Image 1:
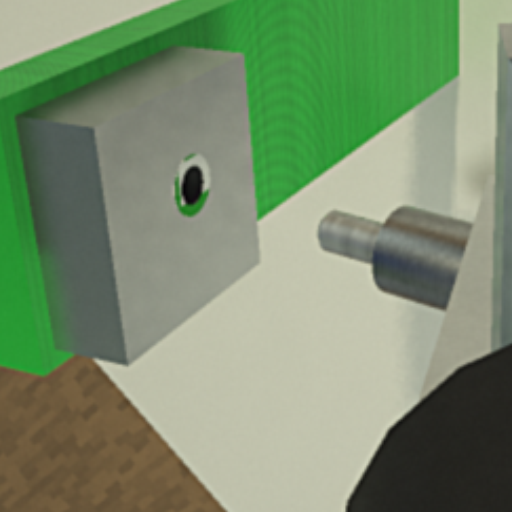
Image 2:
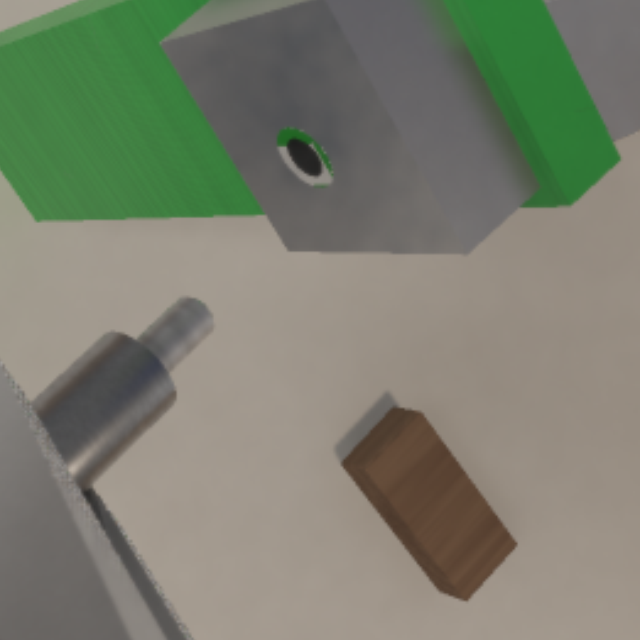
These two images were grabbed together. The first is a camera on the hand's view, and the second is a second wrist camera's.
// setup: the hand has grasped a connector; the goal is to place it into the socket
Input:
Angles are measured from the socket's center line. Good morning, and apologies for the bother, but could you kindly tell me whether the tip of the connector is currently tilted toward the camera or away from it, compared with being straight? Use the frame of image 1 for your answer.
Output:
Away
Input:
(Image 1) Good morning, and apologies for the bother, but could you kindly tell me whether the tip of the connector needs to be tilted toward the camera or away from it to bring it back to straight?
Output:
Toward
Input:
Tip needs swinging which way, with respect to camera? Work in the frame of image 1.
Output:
Toward the camera.
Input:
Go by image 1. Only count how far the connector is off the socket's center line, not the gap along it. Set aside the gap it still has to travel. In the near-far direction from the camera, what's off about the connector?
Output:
It's too near the camera.
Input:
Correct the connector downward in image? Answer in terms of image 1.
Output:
No
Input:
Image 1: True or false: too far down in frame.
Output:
True
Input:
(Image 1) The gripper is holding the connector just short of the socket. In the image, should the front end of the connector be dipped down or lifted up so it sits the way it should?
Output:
down
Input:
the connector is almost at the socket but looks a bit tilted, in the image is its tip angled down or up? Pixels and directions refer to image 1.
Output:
its tip is angled up.
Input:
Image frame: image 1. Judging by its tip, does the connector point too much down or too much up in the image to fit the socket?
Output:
up
